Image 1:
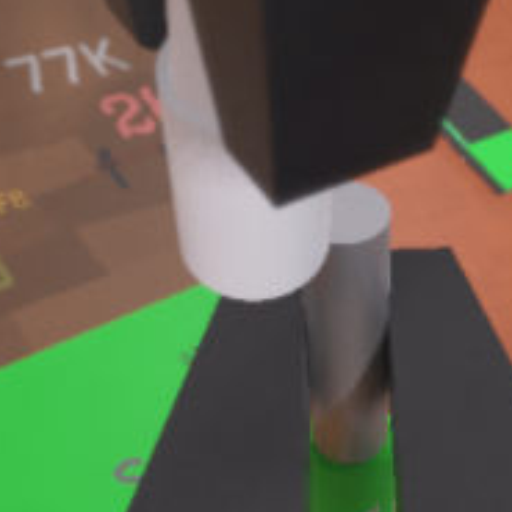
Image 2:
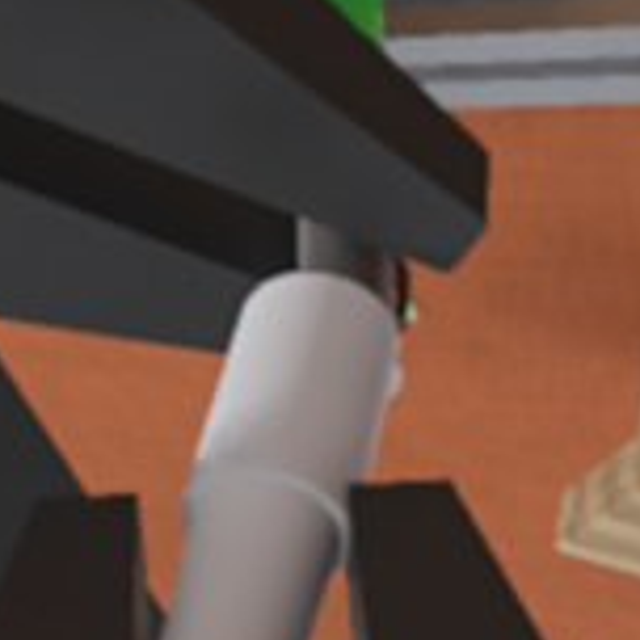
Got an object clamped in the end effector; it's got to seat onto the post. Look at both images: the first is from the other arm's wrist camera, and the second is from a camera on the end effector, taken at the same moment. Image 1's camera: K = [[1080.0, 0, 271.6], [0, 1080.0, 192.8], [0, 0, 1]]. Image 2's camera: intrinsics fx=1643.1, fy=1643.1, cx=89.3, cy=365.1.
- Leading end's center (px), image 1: x=254, y=237
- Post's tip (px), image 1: x=344, y=211
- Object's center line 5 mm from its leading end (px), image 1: x=252, y=201
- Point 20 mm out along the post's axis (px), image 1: x=339, y=19
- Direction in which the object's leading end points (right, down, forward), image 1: [0.01, 0.60, 0.80]
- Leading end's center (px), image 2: x=320, y=330
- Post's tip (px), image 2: x=351, y=379
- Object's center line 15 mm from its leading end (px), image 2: x=282, y=471
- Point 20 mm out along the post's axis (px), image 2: x=361, y=576
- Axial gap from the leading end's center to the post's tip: 4 mm
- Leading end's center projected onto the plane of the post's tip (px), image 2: x=319, y=296
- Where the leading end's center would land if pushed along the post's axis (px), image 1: x=257, y=270
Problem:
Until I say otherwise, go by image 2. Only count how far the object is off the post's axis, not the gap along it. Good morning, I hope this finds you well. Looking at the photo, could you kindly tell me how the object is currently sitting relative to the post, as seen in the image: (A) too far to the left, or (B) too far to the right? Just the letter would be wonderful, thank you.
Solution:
A
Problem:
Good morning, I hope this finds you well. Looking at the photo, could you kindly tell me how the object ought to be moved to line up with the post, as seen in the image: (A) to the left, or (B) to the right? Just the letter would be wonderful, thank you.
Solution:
B
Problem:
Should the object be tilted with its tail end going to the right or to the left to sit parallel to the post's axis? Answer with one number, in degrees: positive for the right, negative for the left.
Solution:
12
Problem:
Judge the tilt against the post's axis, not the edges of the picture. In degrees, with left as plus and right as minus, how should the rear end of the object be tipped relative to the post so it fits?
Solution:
-12°
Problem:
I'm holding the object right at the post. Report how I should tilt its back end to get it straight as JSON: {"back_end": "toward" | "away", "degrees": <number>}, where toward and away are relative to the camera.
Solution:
{"back_end": "away", "degrees": 3}
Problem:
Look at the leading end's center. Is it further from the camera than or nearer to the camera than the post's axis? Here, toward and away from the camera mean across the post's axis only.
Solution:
Nearer
